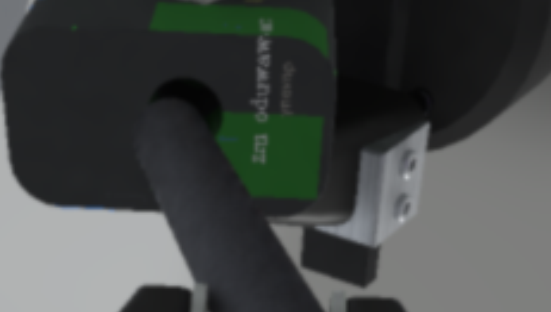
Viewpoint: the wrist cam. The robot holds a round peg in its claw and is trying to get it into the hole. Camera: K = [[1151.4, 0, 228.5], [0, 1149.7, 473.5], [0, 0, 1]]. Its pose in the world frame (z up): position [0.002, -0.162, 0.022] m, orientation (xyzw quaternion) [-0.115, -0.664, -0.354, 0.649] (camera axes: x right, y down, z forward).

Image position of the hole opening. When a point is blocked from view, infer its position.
[185, 114]

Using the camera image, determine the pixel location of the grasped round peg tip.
[168, 136]

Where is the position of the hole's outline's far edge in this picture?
[177, 149]

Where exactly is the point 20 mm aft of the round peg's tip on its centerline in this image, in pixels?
[202, 198]

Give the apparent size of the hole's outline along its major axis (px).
77

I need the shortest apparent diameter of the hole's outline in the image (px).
72

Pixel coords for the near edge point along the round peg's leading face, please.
[176, 99]

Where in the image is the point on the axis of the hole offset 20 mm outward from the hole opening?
[170, 183]

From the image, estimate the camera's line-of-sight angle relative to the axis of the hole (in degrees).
23

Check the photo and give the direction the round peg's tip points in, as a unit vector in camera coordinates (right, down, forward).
[-0.22, -0.56, 0.80]

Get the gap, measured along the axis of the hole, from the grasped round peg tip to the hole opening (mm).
11.7

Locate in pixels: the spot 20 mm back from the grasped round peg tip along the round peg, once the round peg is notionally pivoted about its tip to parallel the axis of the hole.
[150, 212]

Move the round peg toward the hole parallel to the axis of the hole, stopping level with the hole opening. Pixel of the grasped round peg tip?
[177, 98]

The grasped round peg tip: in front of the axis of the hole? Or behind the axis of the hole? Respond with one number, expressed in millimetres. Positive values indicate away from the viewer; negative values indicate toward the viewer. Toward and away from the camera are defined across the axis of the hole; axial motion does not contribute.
-1.8

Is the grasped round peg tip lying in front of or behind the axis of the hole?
In front

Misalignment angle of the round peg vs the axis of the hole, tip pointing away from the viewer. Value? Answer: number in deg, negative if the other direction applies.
8

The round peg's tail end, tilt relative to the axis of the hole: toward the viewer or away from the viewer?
Toward

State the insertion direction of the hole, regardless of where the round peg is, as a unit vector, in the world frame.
[-1.00, 0.00, -0.08]

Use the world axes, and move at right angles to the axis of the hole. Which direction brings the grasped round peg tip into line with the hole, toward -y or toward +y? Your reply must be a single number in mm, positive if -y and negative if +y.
-1.7

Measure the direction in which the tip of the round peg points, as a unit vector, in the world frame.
[-0.94, 0.15, -0.31]

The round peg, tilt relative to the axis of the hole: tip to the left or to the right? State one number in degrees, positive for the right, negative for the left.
-14
